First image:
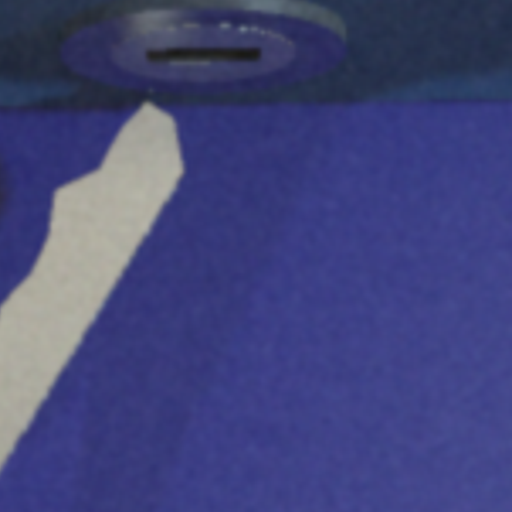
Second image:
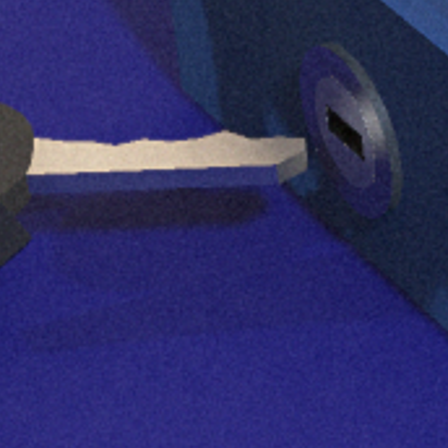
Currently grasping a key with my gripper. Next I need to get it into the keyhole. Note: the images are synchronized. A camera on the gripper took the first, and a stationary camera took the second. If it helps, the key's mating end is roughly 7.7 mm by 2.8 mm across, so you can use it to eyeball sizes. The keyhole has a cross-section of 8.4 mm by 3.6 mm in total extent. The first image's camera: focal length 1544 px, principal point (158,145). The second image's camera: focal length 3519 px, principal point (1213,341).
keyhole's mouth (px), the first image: (203,54)
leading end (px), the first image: (159,114)
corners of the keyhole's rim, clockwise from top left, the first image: (145,48), (261,46), (259,60), (147,62)
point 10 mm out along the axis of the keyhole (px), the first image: (204,187)
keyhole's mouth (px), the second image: (345,132)
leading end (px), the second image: (305,154)
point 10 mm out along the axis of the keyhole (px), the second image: (267,159)
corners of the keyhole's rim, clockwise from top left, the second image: (325,103), (362,135), (364,161), (328,129)
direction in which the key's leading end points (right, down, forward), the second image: [0.99, -0.05, 0.15]
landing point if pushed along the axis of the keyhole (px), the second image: (333,144)
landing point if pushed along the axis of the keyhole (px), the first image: (159,68)
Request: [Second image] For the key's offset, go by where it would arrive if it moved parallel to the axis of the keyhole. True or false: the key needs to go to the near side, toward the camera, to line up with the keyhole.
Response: True
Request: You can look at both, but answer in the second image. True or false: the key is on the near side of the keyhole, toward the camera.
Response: False
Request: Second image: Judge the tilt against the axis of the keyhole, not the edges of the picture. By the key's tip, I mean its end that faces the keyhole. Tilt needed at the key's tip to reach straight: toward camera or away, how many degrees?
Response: Away, 27°
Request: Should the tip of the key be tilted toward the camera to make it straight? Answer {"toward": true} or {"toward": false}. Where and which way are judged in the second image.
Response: {"toward": false}
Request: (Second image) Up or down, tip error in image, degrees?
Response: Down 17°
